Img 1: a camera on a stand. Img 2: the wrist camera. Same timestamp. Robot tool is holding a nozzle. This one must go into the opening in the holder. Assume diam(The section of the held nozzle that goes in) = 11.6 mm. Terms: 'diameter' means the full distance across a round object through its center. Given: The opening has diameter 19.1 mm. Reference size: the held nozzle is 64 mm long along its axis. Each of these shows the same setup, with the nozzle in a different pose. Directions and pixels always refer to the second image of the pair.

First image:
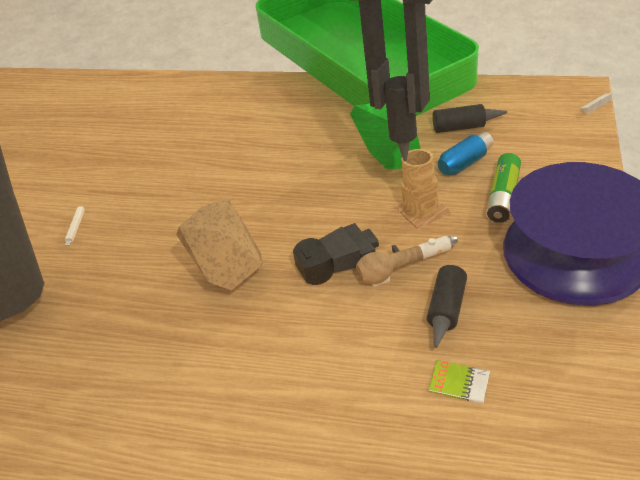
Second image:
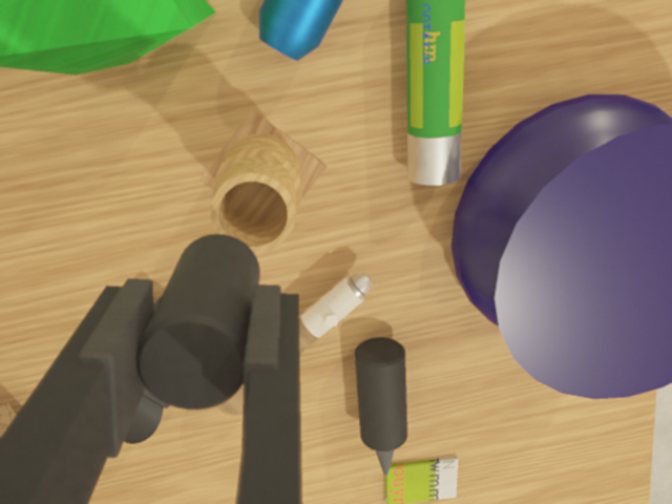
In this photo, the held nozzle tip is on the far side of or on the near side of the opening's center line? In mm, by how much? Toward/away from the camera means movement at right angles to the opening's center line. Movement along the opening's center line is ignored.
Far side, 9 mm
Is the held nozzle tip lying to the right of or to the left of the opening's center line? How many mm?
Left, 5 mm
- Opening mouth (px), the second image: (253, 214)
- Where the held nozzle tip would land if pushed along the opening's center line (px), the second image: (228, 239)
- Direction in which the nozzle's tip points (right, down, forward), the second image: [-0.06, -0.36, 0.93]

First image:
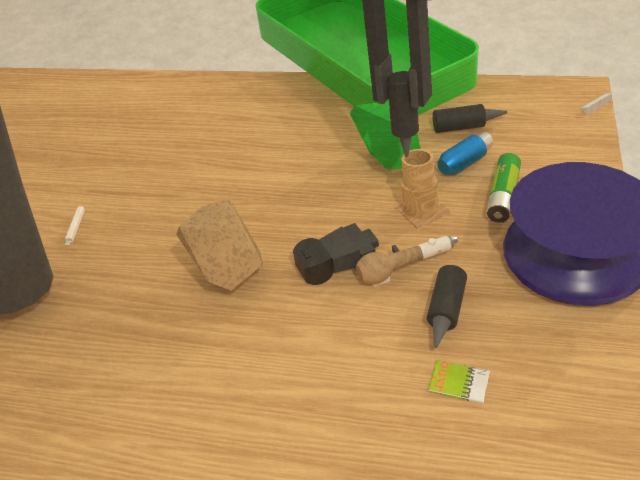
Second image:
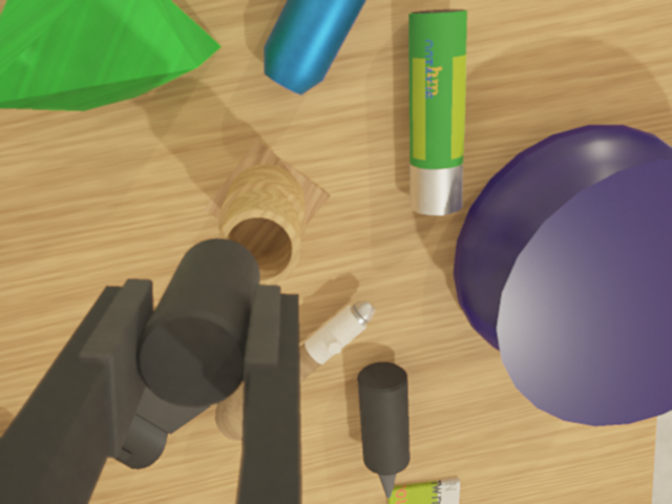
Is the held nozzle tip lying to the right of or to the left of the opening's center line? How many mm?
Left, 8 mm
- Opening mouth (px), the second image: (258, 249)
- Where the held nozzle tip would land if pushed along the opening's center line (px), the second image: (228, 248)
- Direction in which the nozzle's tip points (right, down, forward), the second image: [-0.07, -0.31, 0.95]

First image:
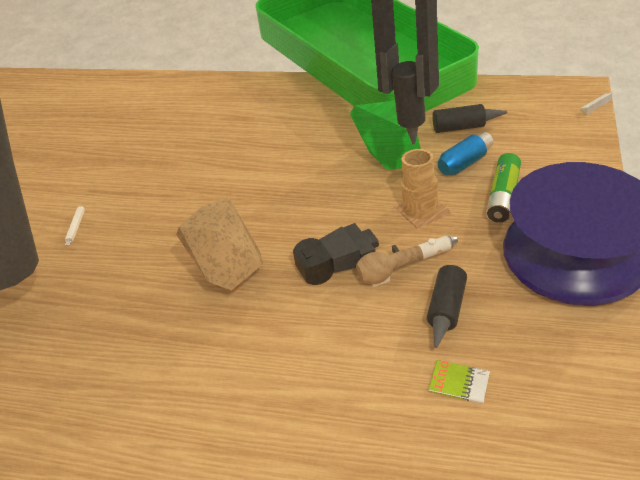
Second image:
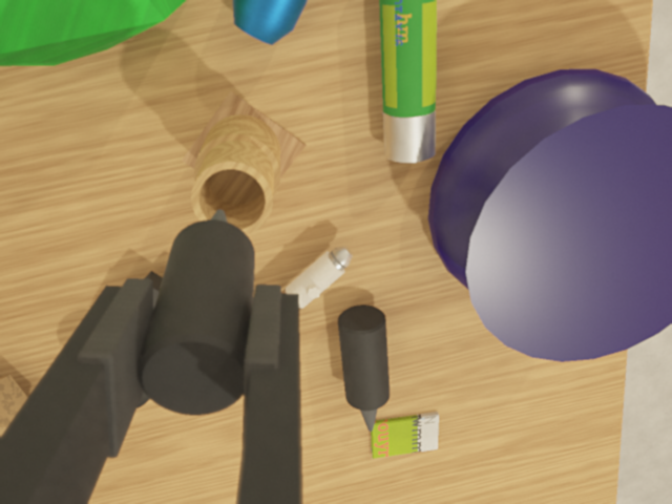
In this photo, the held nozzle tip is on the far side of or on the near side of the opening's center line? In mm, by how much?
0 mm
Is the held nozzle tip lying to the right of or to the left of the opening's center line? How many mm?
Left, 2 mm
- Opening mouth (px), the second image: (232, 200)
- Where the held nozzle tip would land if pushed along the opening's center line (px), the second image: (223, 198)
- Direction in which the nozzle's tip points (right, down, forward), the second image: [-0.09, -0.52, 0.85]
